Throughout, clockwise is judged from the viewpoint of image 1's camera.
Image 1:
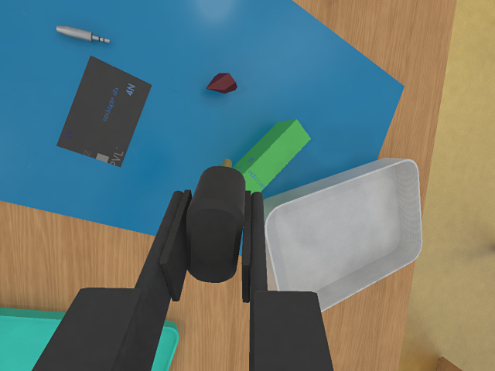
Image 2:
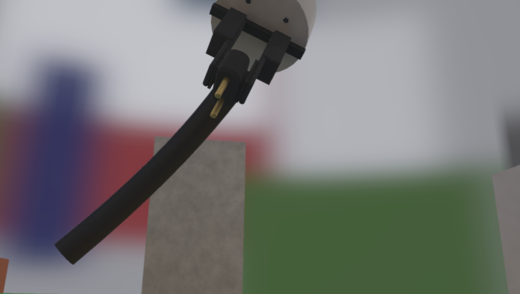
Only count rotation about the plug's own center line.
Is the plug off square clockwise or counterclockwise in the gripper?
clockwise
